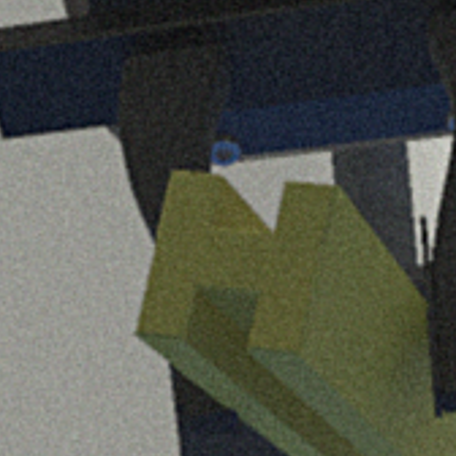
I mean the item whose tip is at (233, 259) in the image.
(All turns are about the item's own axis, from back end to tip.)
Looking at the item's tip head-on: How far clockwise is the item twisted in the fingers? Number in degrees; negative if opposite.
16.0
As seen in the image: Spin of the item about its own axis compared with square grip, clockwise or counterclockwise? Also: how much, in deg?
clockwise, 16.0 degrees
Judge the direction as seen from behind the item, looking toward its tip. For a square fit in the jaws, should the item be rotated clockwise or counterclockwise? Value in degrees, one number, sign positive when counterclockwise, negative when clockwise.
-16.0
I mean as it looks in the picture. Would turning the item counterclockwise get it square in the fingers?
yes
